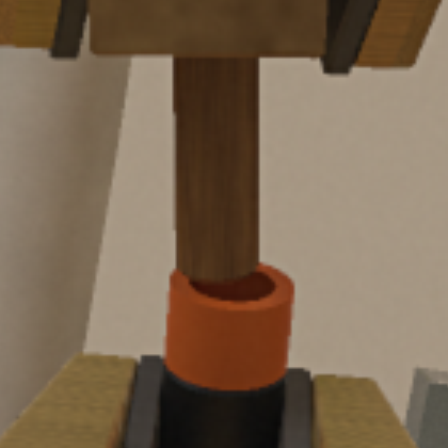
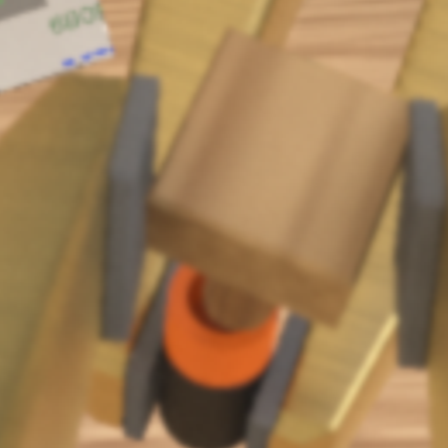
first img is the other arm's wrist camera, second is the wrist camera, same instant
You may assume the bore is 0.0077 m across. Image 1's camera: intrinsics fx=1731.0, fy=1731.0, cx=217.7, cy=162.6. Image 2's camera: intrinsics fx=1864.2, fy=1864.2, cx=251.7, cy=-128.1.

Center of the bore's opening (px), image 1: (232, 282)
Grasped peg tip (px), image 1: (217, 271)
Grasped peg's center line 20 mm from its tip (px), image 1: (215, 47)
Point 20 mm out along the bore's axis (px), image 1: (251, 63)
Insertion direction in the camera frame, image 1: [-0.08, 0.93, 0.35]
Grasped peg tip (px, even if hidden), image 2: (239, 298)
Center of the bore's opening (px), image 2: (225, 298)
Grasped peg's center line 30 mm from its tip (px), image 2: (288, 153)
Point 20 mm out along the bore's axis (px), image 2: (241, 188)
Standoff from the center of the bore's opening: 0.9 mm
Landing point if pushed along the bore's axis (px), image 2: (238, 303)
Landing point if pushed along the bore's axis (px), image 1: (216, 281)
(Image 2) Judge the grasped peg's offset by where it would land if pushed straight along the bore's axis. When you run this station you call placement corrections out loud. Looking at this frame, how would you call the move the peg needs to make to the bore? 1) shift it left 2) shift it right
1
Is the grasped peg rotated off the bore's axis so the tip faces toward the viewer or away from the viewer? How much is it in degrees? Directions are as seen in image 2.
Away, 4.5°
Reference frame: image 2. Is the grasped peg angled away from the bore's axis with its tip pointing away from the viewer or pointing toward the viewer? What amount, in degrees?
Away, 4.5°
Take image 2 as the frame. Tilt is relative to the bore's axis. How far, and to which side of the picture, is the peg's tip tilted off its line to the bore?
4.0° to the left
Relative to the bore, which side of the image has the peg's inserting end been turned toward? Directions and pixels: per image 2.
Left
